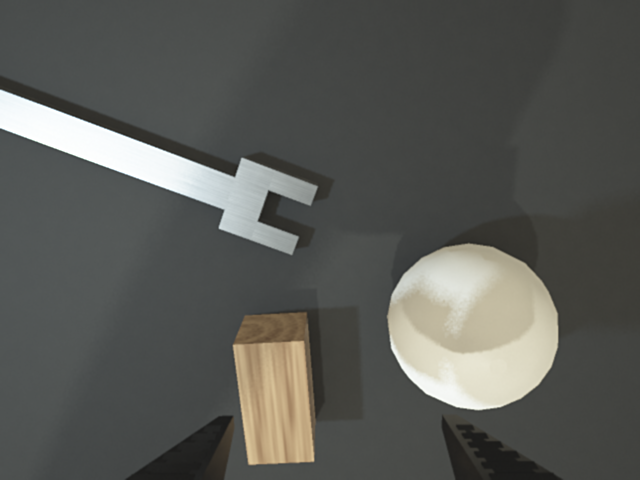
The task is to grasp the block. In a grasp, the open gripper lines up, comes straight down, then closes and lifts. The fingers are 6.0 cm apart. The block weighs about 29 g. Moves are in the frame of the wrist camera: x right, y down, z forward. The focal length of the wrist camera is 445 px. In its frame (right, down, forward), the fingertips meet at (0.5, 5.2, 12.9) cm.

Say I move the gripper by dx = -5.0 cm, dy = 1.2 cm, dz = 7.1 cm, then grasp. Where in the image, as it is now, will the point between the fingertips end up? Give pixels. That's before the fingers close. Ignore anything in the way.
(219, 382)

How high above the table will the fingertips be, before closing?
1.8 cm

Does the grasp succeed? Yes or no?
No
